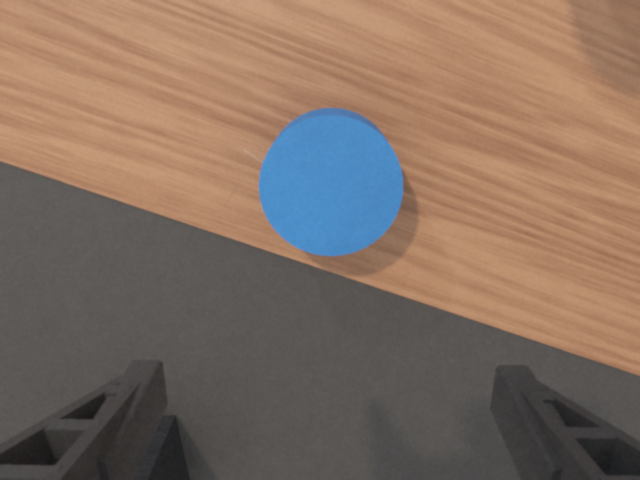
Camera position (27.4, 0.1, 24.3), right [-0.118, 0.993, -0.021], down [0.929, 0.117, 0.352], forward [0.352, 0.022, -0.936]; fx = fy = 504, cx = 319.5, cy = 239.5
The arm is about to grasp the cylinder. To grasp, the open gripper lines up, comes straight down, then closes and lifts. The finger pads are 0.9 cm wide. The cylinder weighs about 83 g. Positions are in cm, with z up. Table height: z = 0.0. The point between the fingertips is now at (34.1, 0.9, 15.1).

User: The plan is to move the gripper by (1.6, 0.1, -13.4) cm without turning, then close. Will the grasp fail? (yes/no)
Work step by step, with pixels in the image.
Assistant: Open fingertips: (253, 237) and (402, 239)
Their height above the table: 1.8 cm
Way in: clear.
The fingers overlap it by 1.2 cm from their tips.
They meet a corner or a slope.
That's too steep for friction to hold.
Answer: yes
